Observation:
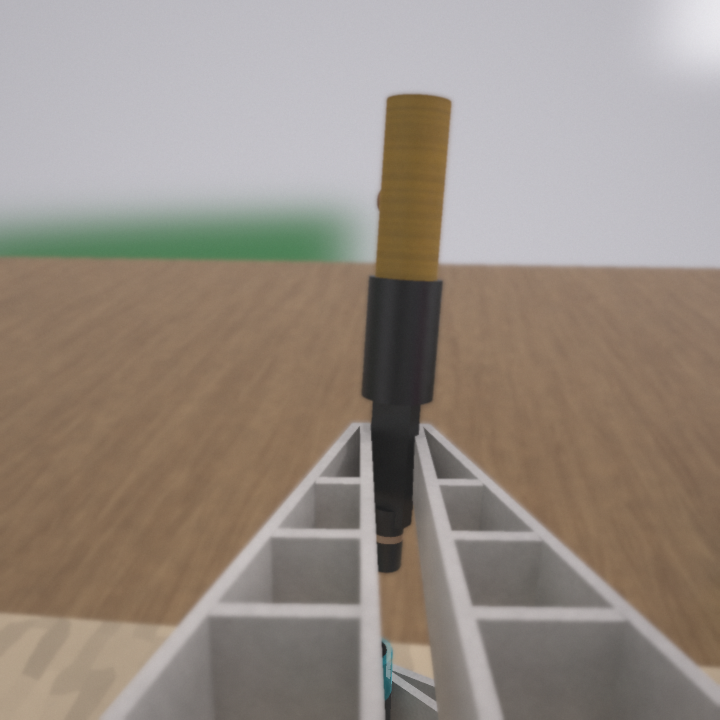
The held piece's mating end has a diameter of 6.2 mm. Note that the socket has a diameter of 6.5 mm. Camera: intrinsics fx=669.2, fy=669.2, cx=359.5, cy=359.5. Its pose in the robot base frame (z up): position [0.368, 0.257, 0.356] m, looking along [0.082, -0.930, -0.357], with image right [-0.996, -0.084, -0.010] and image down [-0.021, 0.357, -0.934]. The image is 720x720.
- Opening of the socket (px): (370, 649)
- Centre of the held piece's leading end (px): (384, 565)
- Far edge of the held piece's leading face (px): (384, 557)
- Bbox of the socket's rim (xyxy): [354, 637, 386, 661]
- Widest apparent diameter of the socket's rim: 32 px
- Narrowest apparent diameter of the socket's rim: 24 px
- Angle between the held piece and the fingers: 98°
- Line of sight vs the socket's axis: 47°
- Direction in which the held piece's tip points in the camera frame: [-0.06, 0.98, 0.18]
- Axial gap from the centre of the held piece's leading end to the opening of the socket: 23 mm
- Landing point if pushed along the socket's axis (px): (381, 663)
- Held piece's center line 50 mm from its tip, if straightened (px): (393, 303)
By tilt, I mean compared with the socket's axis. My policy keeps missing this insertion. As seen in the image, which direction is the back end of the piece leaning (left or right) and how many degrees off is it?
Right, 2 degrees
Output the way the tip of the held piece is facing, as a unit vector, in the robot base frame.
[0.06, 0.19, -0.98]
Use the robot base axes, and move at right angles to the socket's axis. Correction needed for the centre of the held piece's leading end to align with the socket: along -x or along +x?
+x
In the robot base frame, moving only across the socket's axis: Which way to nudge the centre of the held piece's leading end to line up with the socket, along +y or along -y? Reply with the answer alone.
-y
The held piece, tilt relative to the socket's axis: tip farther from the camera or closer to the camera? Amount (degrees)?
Closer, 9°
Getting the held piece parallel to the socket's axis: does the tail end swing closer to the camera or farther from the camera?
Closer
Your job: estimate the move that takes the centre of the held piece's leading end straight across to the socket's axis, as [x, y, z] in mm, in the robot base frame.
[2.3, -3.7, -0.1]
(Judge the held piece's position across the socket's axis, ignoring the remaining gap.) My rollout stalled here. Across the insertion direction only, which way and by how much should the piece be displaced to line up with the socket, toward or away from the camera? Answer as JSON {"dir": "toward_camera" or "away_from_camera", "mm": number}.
{"dir": "away_from_camera", "mm": 4}
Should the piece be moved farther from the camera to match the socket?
Yes
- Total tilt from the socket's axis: 9°
